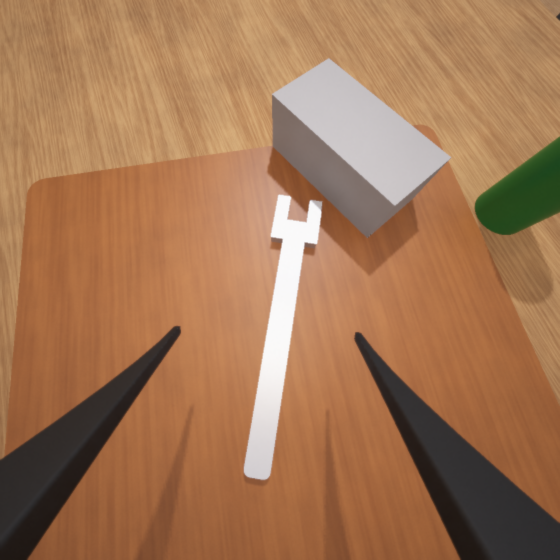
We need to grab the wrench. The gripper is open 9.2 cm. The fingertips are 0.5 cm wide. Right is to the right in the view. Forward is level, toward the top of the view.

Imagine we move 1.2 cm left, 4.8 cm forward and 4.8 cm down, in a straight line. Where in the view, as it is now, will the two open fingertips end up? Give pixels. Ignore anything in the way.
(195, 269) and (314, 274)

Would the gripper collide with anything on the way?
No.
